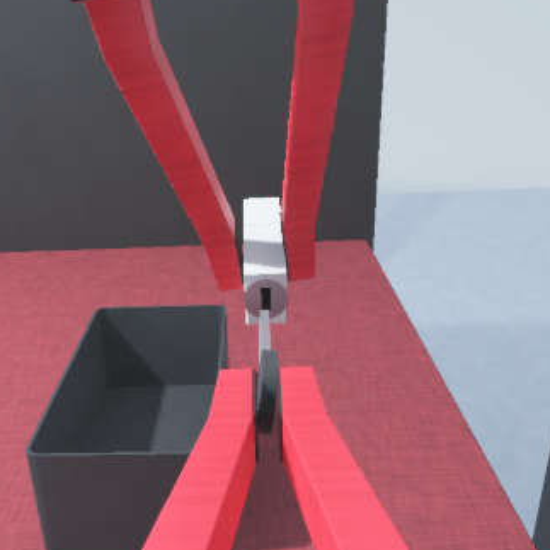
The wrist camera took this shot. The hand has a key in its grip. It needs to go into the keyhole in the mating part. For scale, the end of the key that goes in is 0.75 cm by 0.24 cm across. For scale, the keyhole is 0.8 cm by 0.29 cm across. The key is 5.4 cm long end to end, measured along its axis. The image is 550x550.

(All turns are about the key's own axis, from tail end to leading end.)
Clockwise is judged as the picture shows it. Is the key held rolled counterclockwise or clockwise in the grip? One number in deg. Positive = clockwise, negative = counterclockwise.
7

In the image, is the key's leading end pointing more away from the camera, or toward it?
away
